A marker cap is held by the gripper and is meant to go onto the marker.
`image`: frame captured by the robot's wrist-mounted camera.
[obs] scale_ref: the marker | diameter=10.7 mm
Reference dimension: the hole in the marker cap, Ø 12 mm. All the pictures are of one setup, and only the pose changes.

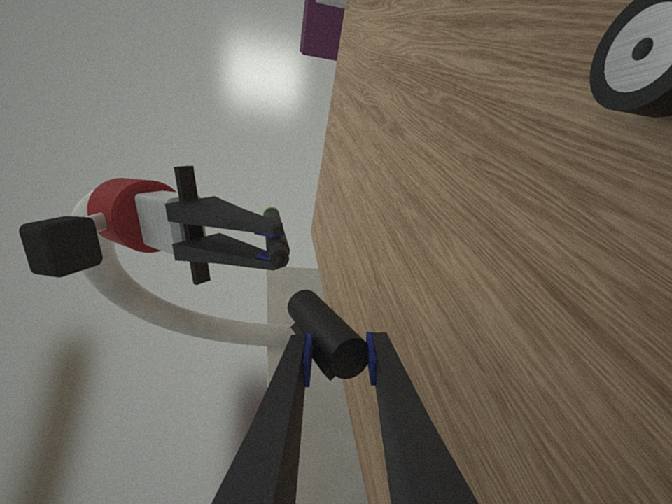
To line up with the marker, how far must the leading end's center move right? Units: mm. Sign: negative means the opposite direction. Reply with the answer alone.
-5.5
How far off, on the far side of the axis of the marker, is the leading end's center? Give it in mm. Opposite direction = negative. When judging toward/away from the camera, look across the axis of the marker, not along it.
9.3
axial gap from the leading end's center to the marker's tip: 30.1 mm

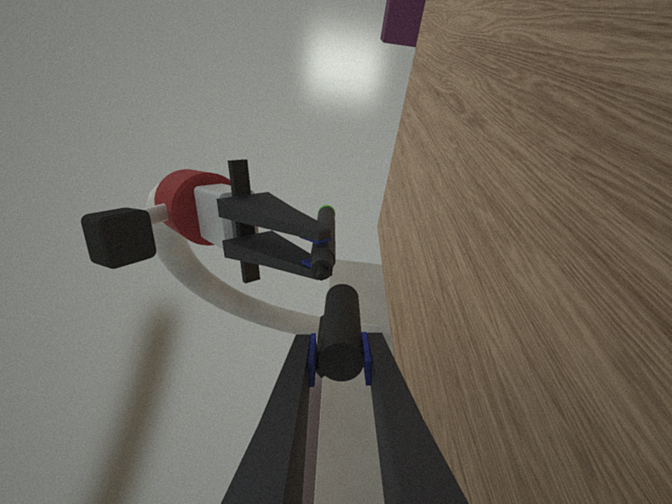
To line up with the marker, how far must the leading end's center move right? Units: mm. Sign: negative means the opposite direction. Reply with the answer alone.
-8.9
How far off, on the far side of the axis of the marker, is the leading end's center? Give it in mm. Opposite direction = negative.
8.2
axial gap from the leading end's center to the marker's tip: 3.3 mm

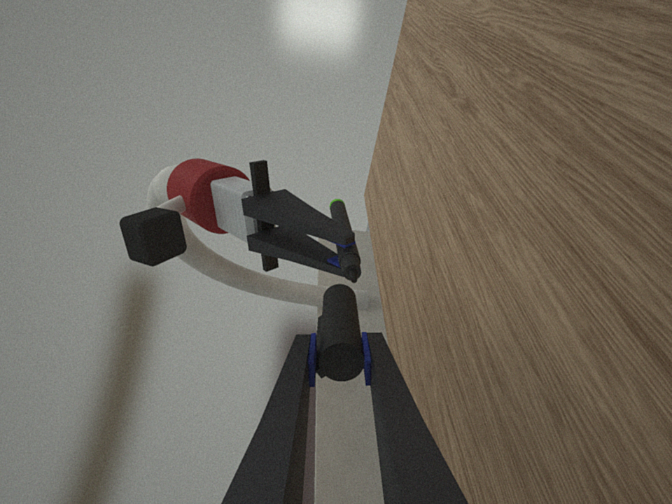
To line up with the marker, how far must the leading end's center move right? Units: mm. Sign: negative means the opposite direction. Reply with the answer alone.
8.1
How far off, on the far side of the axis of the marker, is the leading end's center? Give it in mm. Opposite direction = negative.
-10.4
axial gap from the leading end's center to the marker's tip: 30.6 mm

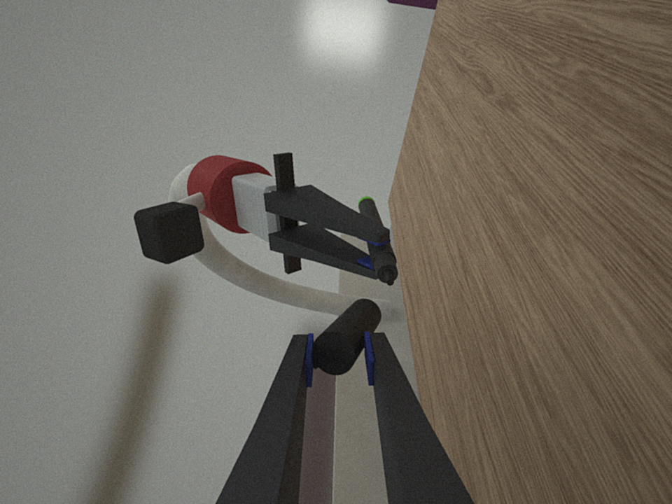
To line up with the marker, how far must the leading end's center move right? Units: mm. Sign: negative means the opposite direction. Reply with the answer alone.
13.4
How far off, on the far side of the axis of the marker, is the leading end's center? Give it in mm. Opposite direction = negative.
6.2
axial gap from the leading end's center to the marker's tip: 11.0 mm

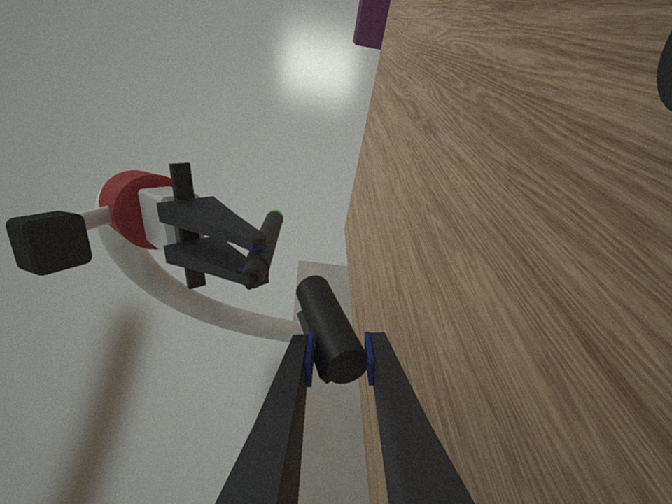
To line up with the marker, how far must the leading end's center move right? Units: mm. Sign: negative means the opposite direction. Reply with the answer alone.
-25.6
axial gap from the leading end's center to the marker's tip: 4.4 mm

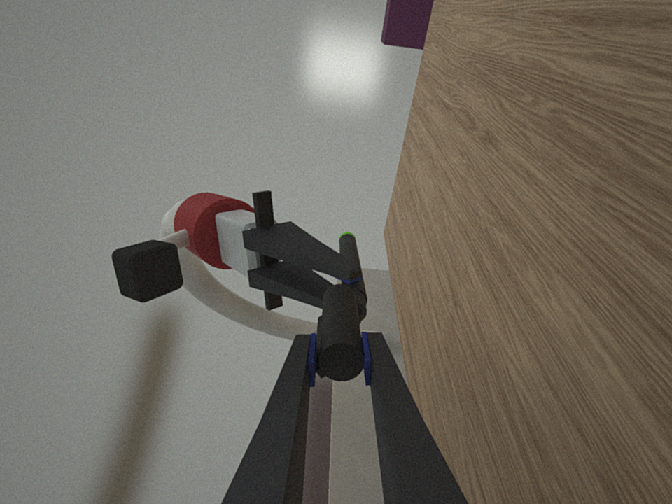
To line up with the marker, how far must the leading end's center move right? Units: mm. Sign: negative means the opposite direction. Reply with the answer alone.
6.8
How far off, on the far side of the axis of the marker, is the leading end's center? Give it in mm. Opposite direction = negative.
-12.2
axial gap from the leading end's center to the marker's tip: 1.0 mm

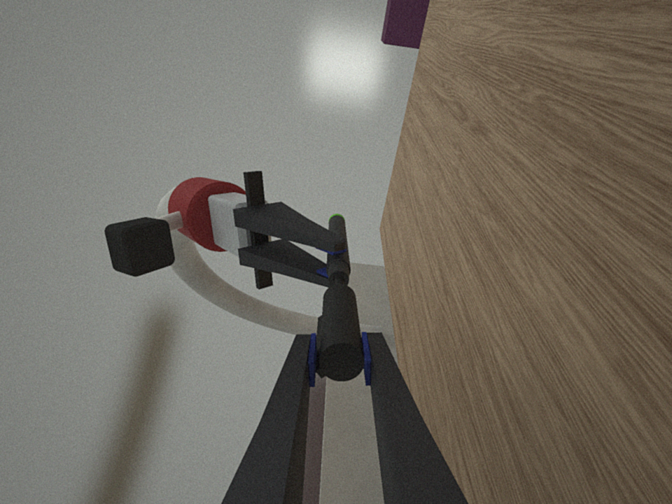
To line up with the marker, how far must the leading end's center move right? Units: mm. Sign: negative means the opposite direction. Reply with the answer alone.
0.0
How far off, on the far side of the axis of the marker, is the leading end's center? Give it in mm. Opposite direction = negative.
0.0
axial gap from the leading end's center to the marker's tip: 11.2 mm

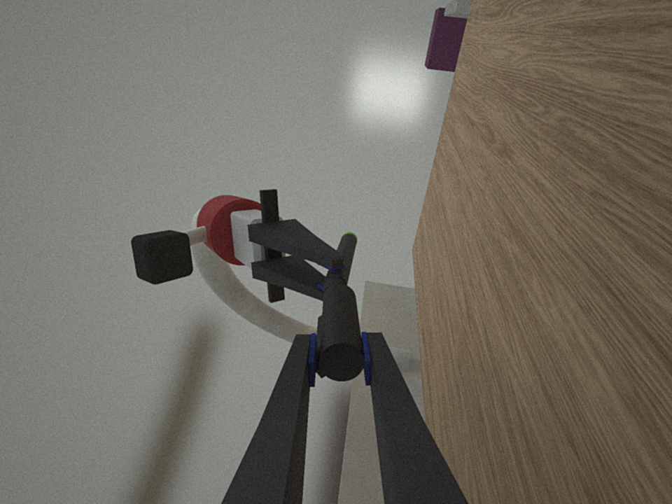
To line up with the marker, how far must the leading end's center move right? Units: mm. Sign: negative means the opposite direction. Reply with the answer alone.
-3.7
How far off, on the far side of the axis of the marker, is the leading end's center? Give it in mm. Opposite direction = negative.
-8.3
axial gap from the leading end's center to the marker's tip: 12.4 mm
